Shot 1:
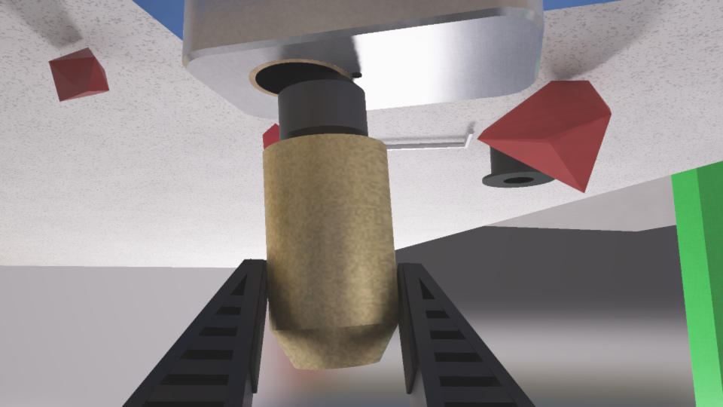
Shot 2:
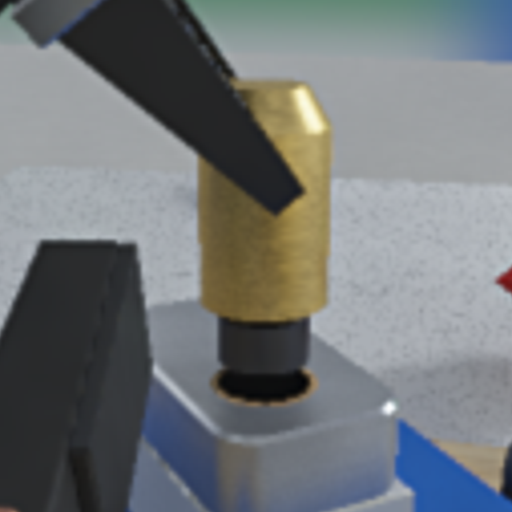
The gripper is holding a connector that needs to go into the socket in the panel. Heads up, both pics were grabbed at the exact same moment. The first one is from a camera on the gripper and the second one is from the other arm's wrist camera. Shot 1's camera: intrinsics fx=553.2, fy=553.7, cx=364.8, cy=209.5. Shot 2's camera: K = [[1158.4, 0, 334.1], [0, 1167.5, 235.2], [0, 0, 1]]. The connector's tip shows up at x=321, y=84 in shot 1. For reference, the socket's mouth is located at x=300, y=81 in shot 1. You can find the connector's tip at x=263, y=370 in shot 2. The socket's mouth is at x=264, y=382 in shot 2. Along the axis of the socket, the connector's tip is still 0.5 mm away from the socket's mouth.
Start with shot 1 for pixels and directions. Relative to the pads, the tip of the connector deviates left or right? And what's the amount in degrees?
5 degrees left
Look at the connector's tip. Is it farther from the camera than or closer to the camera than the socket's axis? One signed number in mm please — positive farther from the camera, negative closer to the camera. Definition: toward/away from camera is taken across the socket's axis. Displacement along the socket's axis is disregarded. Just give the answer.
0.3
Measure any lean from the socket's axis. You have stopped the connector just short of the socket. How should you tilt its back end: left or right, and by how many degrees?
Left, 3°
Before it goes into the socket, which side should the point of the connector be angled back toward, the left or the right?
It should be angled back toward the right.
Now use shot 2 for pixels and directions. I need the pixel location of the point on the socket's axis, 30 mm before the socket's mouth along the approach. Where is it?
x=266, y=228
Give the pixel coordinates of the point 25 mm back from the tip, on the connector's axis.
x=264, y=242
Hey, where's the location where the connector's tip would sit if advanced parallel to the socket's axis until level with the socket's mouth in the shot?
x=263, y=372
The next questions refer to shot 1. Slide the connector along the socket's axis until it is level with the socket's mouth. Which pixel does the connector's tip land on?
x=321, y=82
